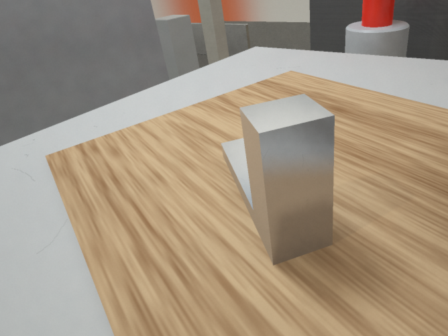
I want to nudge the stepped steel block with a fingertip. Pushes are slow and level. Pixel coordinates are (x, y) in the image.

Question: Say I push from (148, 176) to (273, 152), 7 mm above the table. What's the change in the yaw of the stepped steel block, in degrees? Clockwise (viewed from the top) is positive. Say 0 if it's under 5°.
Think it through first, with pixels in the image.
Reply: In the image, it goes mostly right.
The center of mass is at (276, 177). Projected to the push's height, it's at (278, 204).
The push's line passes above the center of mass.
Pushing right, above the center of mass, turns it clockwise.
Answer: 34
